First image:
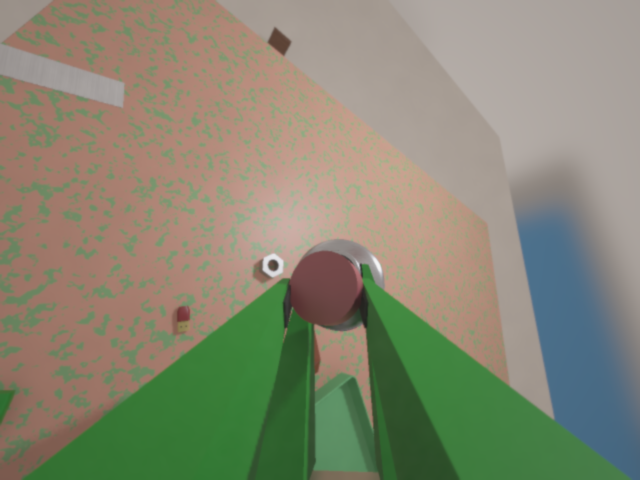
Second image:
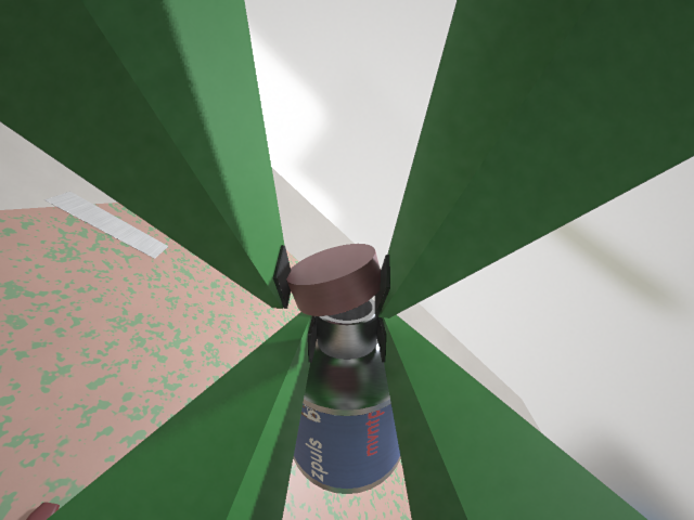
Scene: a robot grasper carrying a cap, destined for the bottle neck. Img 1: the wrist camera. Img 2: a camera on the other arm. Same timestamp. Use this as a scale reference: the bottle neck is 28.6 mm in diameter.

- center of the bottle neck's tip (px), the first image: [336, 272]
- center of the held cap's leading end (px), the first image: [330, 289]
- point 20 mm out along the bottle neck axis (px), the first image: [334, 263]
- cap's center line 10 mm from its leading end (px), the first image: [323, 286]
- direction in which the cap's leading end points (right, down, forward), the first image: [0.38, 0.32, 0.87]
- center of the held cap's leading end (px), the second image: [339, 290]
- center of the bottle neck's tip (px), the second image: [347, 306]
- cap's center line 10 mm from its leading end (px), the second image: [332, 267]
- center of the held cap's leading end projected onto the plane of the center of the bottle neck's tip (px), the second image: [340, 321]
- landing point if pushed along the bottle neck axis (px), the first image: [332, 294]

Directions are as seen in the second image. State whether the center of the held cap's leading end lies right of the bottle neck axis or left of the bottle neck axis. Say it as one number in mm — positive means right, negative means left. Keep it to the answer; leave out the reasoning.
-3.0

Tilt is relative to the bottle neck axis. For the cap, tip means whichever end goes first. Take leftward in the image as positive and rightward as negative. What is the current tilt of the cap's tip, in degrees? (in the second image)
-16°

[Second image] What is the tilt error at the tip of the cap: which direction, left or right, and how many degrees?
Right, 16°

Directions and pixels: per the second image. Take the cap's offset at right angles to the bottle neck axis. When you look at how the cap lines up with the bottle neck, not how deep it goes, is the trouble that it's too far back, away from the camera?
No

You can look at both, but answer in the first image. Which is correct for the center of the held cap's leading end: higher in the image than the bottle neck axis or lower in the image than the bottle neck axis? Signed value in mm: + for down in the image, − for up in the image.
12.3
